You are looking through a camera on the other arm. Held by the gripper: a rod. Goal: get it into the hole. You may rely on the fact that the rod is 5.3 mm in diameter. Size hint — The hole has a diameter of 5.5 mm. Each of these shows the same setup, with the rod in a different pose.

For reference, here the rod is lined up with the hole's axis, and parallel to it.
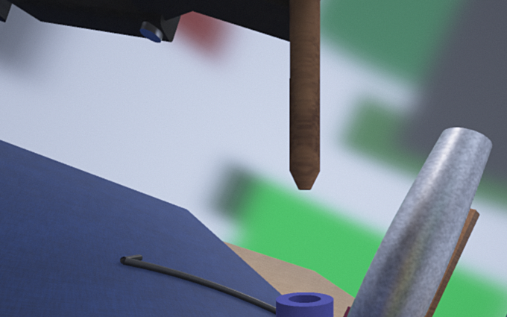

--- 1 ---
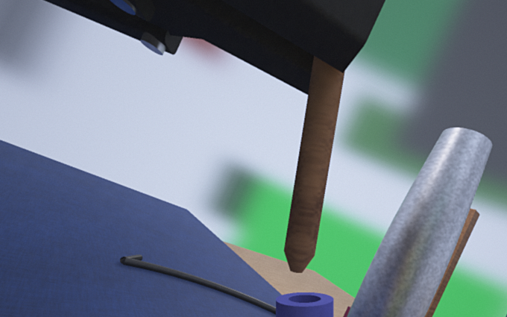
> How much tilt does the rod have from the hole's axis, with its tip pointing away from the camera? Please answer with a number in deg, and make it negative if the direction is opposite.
6

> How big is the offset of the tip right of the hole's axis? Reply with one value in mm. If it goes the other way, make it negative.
-1

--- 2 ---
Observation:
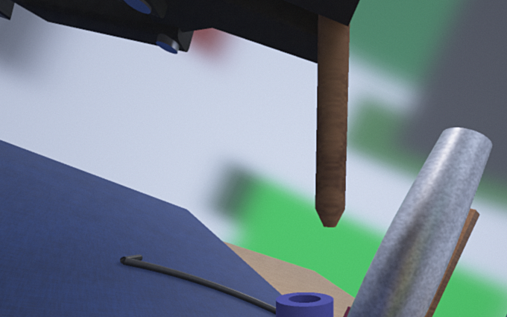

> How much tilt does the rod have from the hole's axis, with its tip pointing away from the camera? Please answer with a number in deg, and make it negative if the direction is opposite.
5

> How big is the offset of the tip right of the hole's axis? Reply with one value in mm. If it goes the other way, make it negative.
4

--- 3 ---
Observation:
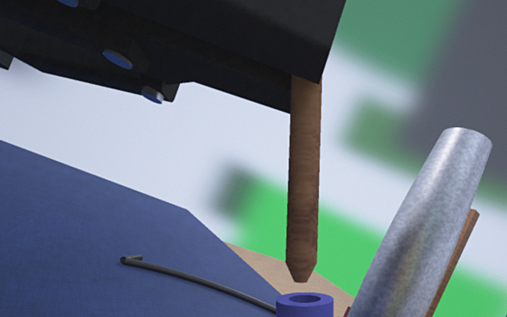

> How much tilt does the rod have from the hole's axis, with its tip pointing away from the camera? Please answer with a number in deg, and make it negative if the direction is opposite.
-1

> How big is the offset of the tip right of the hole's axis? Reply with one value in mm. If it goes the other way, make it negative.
-1

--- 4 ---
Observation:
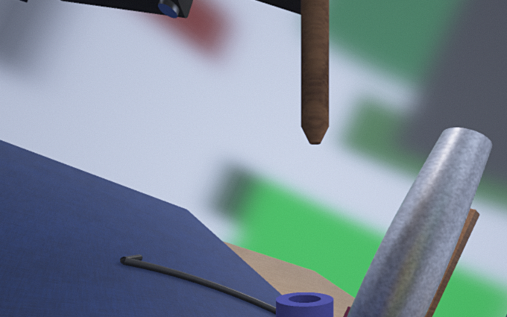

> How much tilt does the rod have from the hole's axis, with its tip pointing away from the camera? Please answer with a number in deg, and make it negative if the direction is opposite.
0

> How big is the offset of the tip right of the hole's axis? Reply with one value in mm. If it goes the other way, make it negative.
2

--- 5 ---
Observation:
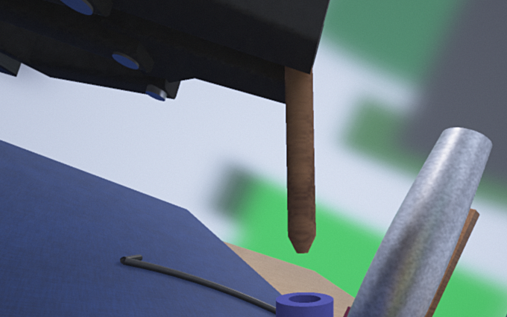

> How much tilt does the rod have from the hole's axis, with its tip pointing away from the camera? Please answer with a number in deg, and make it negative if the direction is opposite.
-1

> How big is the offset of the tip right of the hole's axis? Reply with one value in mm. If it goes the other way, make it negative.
0

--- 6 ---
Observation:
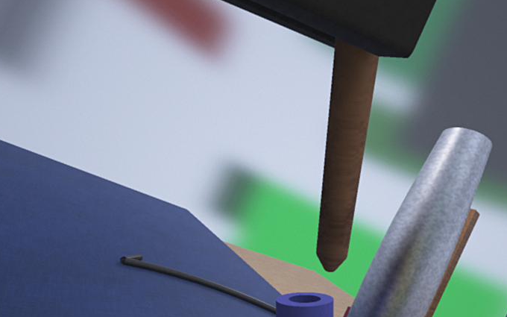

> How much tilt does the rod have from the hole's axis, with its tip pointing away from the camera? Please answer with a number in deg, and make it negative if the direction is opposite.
31

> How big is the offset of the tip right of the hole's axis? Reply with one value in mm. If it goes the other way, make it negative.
4

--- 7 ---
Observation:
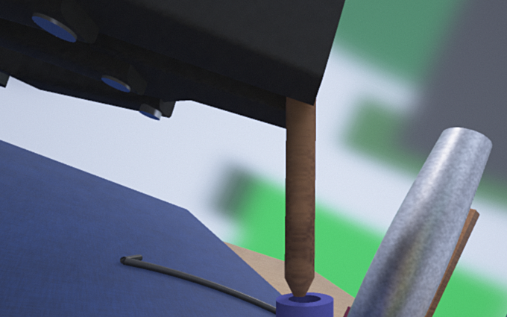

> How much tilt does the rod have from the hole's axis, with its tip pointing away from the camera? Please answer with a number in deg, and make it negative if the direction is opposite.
1

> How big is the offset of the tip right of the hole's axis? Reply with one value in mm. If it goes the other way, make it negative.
-1
